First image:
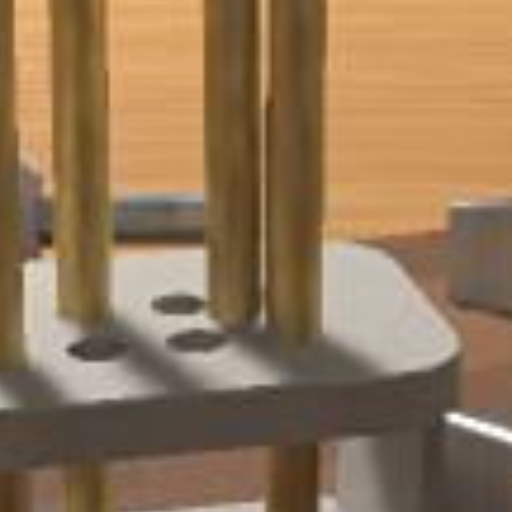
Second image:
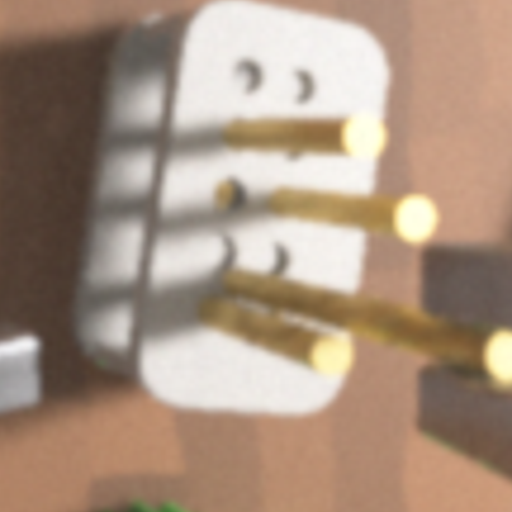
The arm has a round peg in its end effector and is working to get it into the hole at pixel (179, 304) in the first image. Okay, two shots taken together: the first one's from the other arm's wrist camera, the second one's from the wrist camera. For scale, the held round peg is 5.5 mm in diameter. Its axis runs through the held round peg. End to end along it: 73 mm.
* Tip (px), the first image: x=234, y=313
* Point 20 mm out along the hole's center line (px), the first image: x=177, y=117
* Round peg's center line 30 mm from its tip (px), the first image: x=232, y=18
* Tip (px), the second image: x=238, y=283
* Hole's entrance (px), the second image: x=275, y=260
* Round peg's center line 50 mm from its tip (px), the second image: x=400, y=325
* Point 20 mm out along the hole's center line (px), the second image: x=332, y=273
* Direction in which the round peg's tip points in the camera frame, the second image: [-0.45, -0.02, 0.89]
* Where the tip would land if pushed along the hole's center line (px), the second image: x=235, y=282
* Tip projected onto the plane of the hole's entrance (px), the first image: x=234, y=325

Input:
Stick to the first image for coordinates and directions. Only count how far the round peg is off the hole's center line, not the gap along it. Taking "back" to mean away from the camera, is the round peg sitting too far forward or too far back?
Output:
too far forward

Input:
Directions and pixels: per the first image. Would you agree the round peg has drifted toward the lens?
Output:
Yes

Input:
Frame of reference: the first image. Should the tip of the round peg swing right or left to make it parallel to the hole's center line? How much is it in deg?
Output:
0°

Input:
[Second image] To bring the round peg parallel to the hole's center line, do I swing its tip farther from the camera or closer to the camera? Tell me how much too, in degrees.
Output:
0°
